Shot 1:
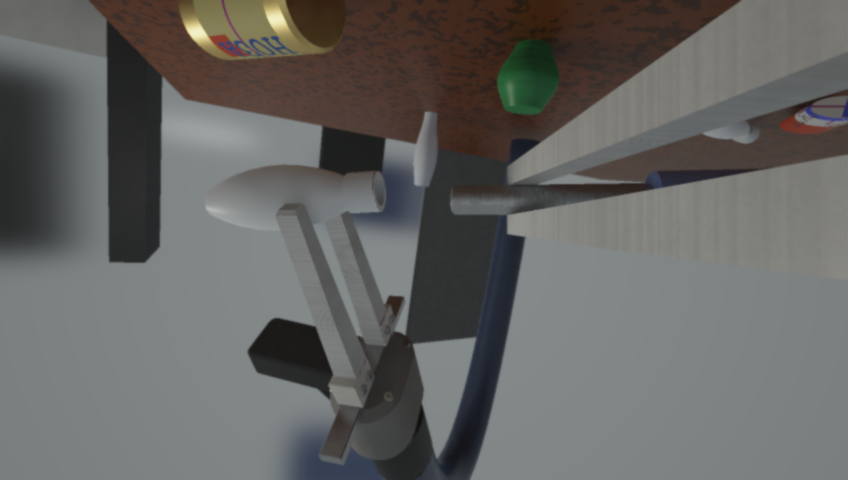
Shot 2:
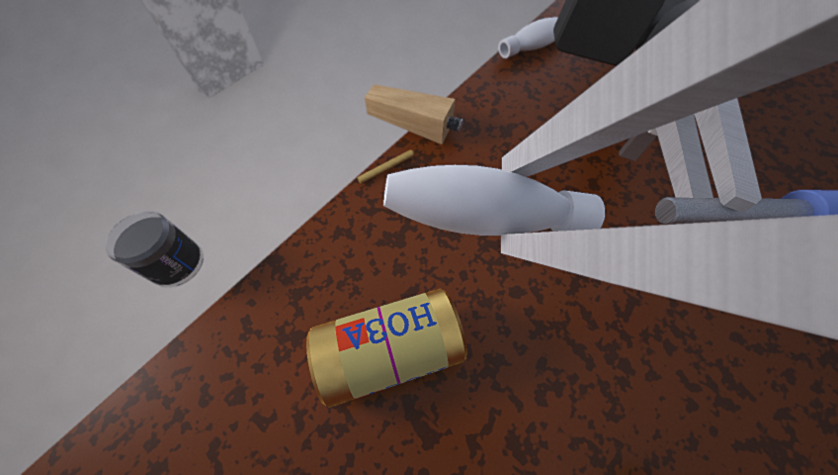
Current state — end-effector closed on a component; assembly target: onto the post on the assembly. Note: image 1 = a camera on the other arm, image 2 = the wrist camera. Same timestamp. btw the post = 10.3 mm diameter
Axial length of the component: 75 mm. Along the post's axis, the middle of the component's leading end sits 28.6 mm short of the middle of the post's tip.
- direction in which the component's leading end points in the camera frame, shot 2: [0.98, 0.10, 0.17]
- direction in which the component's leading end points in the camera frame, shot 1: [0.98, -0.03, -0.20]
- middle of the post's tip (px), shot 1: [453, 199]
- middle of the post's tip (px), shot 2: [665, 211]
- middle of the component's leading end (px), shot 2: [590, 216]
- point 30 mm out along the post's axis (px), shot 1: [377, 200]
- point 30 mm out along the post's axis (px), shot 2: [592, 211]

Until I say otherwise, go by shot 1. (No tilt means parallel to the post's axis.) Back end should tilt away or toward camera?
away

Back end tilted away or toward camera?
toward
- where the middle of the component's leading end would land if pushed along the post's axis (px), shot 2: [658, 216]
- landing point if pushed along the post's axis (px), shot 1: [453, 190]

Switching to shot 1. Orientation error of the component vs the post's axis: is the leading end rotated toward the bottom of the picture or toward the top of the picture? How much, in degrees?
up, 3°

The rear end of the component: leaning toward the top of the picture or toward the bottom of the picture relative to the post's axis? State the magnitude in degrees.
down, 3°
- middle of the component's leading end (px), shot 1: [379, 191]

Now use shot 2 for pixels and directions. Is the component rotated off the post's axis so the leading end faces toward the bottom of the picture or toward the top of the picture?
down
